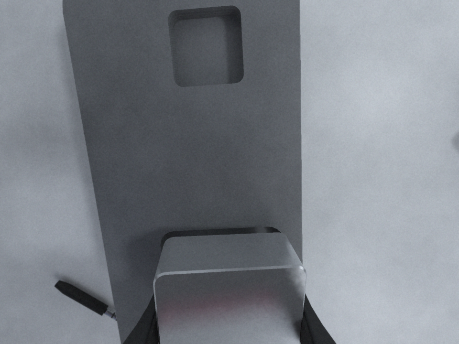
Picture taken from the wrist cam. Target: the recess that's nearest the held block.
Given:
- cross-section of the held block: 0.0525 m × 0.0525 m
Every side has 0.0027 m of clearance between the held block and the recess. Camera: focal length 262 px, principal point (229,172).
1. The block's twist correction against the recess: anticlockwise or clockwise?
The twist correction is anticlockwise.
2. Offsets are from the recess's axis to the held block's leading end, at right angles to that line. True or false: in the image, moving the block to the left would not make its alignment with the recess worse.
True
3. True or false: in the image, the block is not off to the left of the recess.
True
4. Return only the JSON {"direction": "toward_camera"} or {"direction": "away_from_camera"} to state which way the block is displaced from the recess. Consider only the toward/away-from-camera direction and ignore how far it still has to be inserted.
{"direction": "toward_camera"}
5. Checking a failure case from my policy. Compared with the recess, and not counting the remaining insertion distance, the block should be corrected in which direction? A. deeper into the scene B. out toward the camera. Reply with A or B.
A
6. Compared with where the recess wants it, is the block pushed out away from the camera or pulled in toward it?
Pulled in
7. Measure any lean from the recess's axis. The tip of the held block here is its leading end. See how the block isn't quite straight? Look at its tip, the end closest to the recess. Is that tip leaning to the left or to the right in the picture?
Left
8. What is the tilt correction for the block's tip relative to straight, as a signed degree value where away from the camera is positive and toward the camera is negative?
+4°
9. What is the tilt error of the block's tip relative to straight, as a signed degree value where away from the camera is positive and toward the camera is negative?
-4°
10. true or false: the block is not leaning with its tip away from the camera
true
